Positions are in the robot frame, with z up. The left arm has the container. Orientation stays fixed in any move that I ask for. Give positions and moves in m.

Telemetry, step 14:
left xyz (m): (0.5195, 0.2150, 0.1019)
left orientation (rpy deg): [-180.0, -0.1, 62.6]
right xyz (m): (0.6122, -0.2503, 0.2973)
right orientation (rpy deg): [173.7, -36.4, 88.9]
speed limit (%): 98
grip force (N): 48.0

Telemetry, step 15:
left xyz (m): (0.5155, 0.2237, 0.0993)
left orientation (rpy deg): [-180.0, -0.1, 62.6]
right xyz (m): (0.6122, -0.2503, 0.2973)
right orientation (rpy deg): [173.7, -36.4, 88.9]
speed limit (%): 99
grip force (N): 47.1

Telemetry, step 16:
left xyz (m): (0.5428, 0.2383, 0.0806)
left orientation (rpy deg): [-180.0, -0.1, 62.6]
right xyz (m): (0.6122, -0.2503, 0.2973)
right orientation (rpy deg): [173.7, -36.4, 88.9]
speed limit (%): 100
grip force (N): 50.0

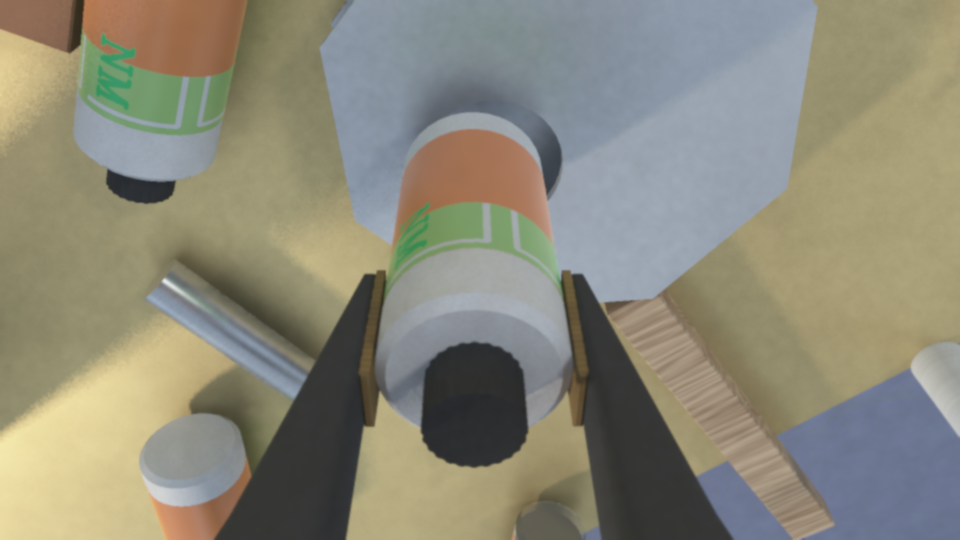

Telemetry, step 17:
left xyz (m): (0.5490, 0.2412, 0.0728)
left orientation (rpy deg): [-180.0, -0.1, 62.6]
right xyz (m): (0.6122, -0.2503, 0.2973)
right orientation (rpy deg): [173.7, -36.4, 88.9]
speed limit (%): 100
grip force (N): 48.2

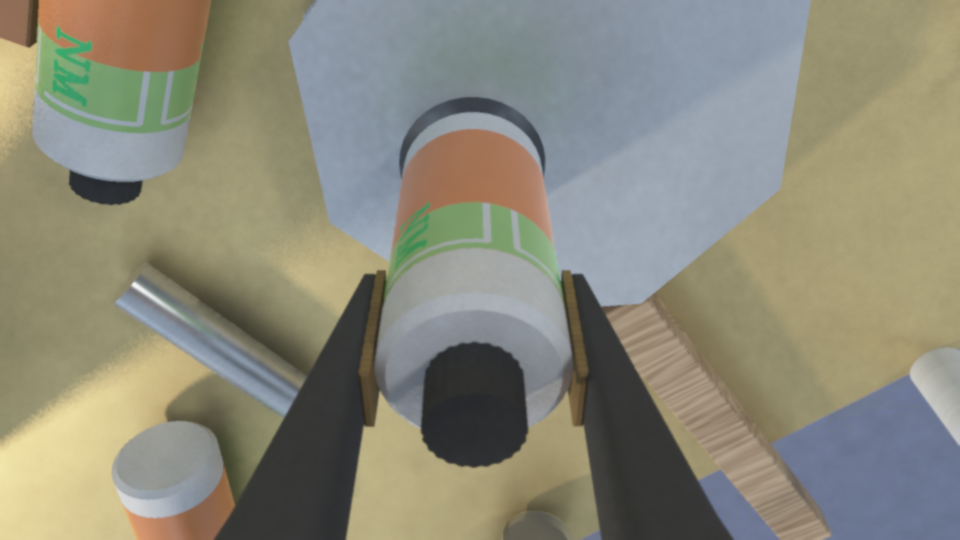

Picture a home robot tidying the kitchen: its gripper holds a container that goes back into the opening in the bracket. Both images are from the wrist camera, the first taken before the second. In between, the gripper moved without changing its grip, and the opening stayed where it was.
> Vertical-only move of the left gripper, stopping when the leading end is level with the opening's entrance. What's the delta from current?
(0.0000, 0.0000, -0.0020)

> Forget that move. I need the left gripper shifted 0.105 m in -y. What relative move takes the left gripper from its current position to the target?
(0.0000, -0.1050, 0.0000)

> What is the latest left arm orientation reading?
[-180.0, -0.1, 62.6]
